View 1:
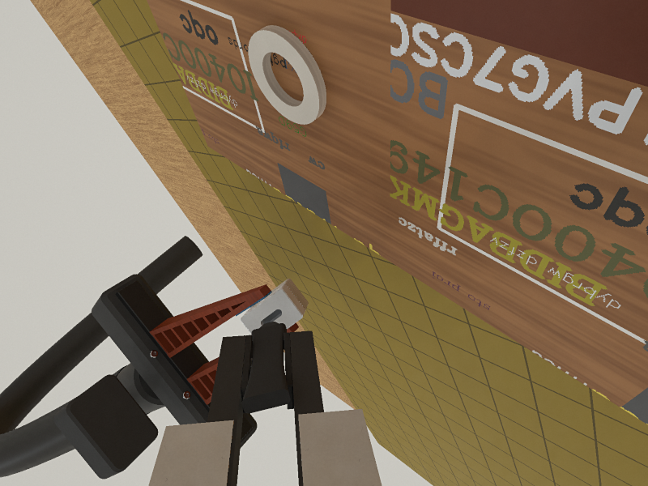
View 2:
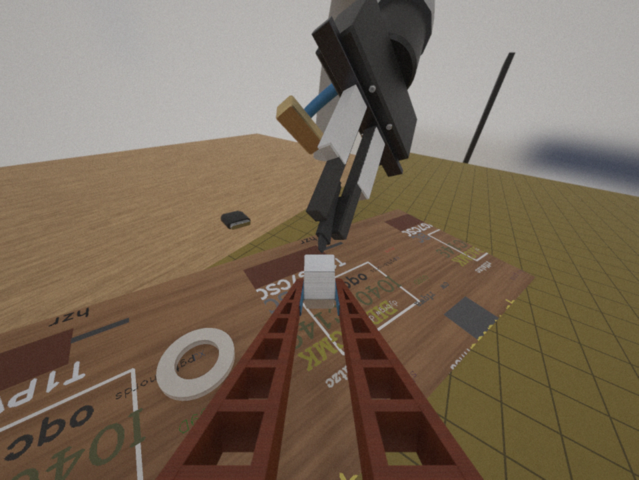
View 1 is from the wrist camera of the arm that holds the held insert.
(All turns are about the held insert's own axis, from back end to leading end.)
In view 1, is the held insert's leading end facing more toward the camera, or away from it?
away
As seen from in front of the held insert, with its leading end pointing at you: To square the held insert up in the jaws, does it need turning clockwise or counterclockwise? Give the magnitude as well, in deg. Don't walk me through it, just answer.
counterclockwise, 10°
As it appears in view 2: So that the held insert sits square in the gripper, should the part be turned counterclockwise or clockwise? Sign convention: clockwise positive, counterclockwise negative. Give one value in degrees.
-10
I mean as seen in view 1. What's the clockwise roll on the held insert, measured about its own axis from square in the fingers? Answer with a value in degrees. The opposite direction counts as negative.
-10
